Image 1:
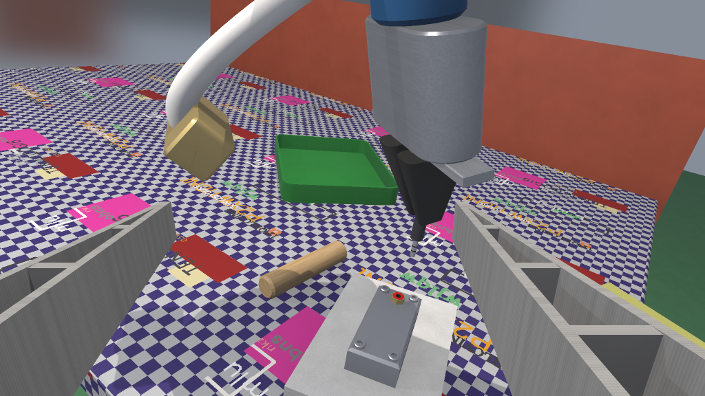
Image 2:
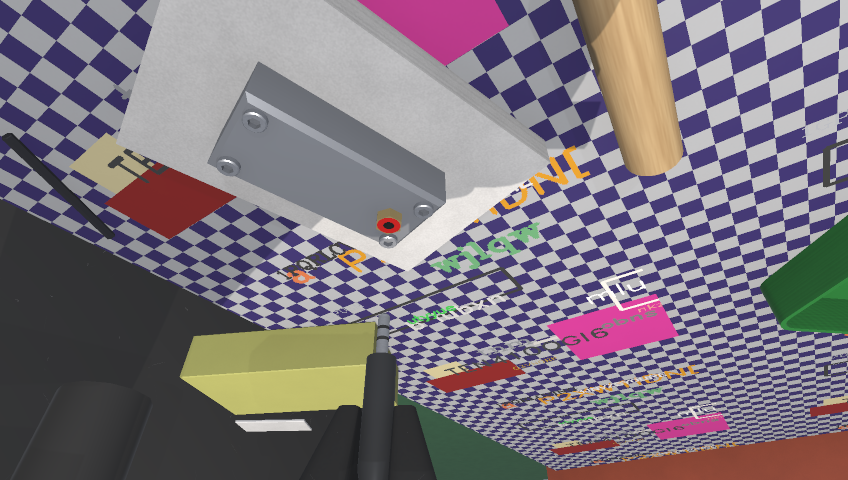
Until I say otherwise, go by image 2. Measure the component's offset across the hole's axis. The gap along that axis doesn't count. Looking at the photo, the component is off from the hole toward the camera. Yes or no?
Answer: No

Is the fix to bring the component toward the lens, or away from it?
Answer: Toward the lens, 3.4 mm.
